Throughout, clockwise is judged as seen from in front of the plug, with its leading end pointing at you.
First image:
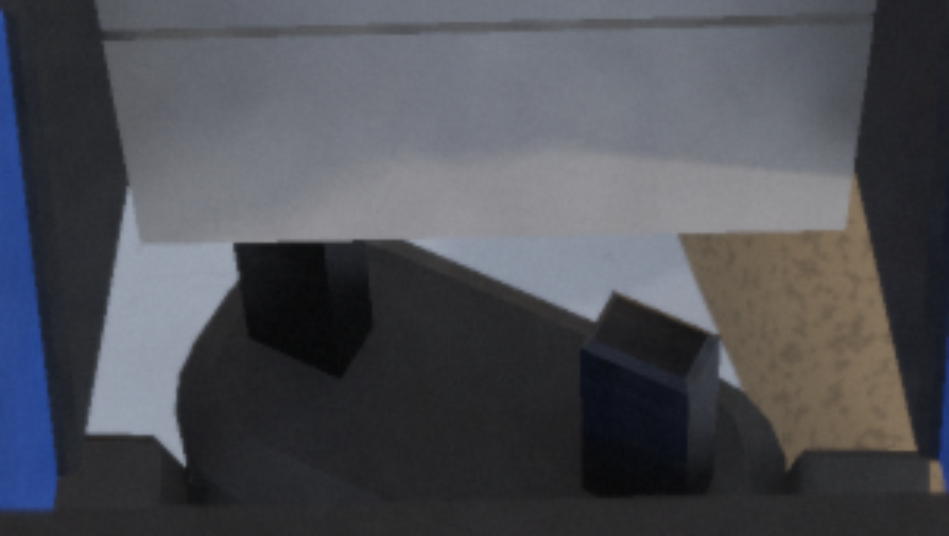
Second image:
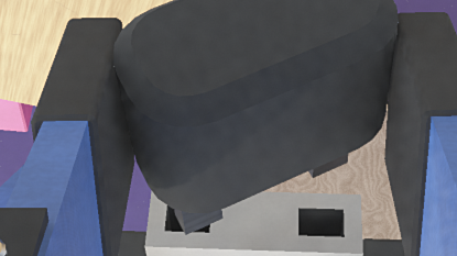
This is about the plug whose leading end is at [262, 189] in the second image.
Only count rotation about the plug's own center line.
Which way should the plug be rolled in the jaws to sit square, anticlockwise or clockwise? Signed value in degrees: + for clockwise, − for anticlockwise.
-26
